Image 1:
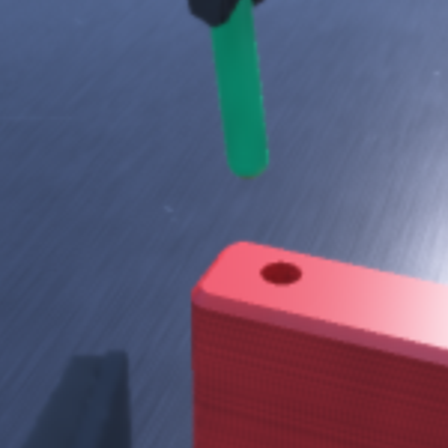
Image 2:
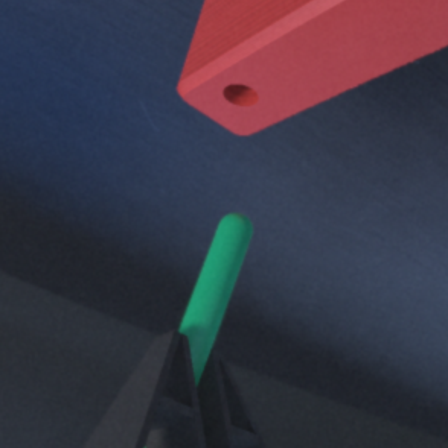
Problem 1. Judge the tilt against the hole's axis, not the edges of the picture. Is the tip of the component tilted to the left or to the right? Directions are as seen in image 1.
The tip is tilted to the right.
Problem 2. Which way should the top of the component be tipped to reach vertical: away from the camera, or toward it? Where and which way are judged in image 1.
toward
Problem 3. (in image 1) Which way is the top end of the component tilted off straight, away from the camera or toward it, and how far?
Away from the camera, 5 degrees
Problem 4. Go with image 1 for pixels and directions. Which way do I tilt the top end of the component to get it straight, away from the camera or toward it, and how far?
Toward the camera, 5 degrees
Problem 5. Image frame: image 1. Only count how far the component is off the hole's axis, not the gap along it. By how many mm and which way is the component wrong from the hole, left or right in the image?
5.2 mm left
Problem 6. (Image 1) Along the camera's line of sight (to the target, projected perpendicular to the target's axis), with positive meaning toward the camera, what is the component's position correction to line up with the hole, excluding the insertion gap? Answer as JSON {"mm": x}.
{"mm": -6.7}
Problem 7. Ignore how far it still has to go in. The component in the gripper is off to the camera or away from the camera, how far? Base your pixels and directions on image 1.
To the camera, 6.7 mm.
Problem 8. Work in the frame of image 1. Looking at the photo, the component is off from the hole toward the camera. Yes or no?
Yes
